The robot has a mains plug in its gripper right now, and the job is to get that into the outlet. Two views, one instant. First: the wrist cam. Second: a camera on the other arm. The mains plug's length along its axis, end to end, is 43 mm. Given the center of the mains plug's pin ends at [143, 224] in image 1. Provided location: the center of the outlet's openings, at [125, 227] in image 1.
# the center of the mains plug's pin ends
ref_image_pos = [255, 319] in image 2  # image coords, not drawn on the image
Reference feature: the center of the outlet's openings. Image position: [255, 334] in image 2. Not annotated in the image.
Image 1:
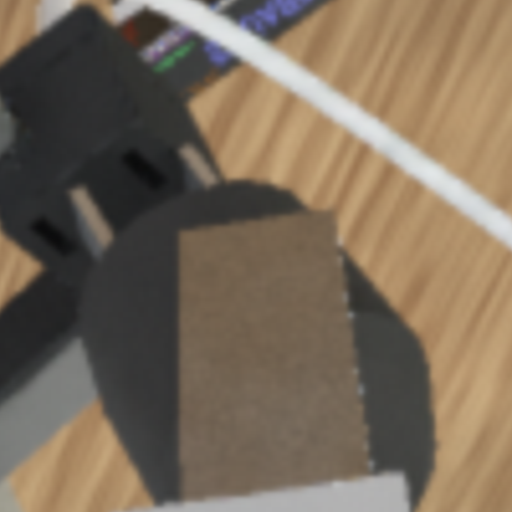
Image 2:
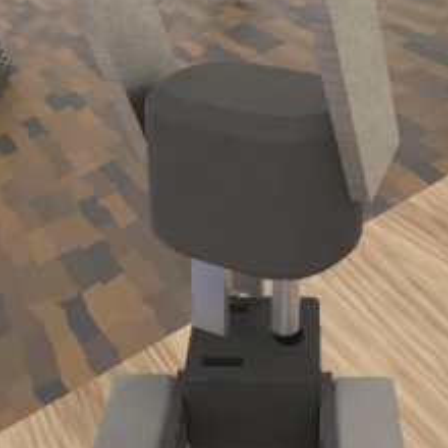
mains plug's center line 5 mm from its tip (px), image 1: [160, 249]
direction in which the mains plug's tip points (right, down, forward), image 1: [-0.41, -0.41, 0.81]
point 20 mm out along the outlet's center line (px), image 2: [254, 241]
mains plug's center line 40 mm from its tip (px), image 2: [255, 105]
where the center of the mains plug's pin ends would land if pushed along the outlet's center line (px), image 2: [255, 325]
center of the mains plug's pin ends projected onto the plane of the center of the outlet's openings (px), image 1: [140, 216]

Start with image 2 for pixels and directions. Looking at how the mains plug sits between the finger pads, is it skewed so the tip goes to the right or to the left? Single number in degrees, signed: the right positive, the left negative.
-3

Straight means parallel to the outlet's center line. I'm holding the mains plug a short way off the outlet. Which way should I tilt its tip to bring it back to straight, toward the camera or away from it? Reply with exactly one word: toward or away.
away

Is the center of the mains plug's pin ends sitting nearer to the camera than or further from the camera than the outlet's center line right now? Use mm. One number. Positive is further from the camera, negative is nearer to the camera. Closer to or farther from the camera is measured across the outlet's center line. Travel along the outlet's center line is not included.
2.1

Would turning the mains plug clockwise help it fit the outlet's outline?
No.
